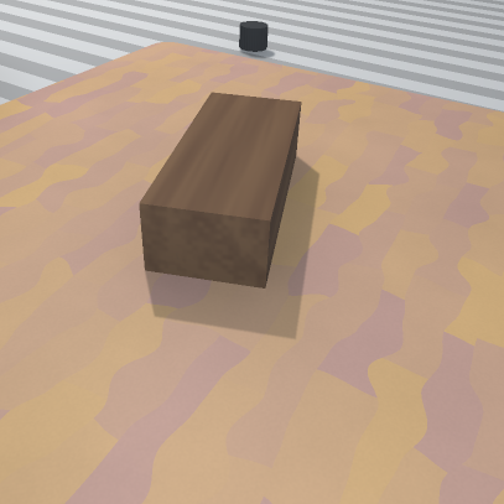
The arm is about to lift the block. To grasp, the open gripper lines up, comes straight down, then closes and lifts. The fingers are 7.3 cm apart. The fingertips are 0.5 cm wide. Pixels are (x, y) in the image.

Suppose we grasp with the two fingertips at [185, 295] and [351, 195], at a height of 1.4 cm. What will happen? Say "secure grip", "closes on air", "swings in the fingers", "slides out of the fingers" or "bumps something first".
slides out of the fingers
